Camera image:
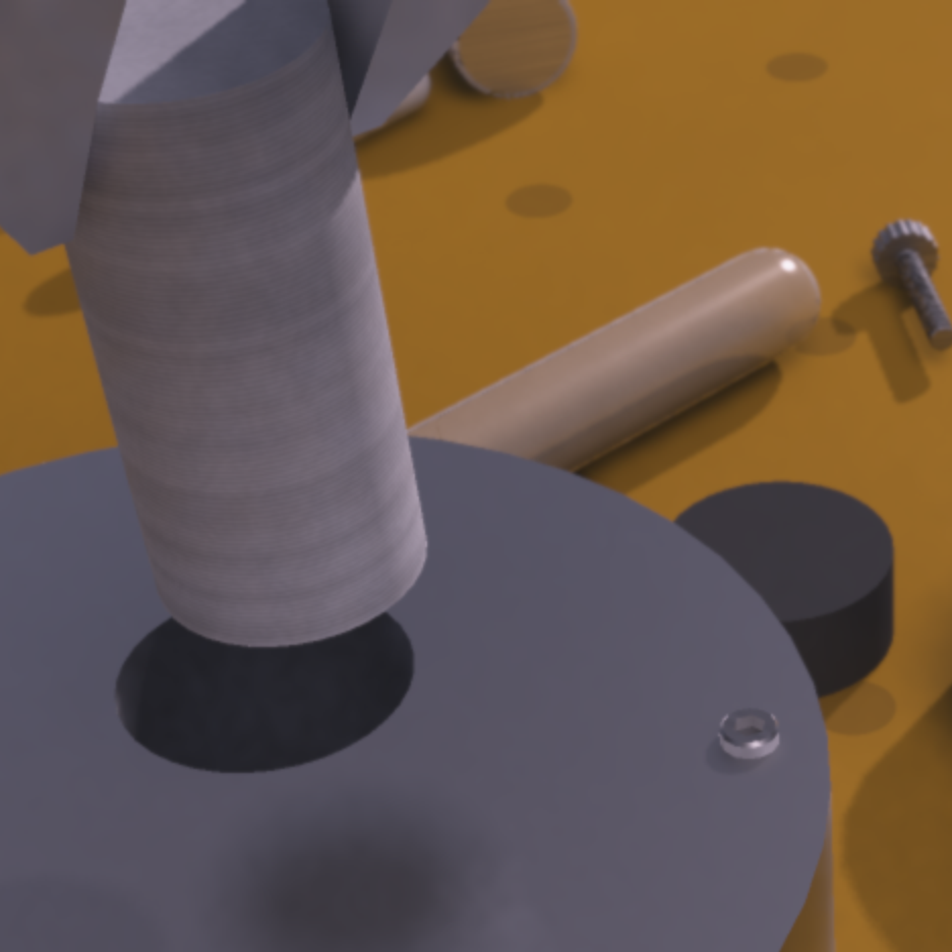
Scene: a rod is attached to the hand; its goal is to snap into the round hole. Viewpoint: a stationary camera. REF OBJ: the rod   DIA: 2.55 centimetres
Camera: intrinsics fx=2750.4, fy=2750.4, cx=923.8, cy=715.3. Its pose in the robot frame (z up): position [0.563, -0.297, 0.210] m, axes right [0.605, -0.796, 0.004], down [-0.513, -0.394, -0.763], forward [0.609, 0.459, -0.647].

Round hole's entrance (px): (265, 675)
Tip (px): (292, 560)
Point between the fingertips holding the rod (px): (184, 151)
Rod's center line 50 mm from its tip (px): (185, 87)
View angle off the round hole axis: 52°
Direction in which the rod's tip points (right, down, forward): [0.03, 0.75, 0.66]
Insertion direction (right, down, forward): [0.00, 0.76, 0.65]
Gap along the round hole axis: 21.8 mm
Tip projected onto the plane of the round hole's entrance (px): (323, 734)
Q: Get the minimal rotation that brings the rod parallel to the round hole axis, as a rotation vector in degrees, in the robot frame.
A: [1, 2, 0]
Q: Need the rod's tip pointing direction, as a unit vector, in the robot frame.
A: [0.03, -0.01, -1.00]
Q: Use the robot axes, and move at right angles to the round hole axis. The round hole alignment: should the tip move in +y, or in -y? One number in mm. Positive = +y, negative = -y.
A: 11.5
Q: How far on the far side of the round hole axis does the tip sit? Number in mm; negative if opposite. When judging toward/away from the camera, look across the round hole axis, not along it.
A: -11.0
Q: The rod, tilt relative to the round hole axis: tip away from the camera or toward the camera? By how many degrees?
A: Away, 1°
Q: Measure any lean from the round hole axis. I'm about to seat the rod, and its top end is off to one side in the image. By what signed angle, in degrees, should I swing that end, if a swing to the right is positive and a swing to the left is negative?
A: 2°
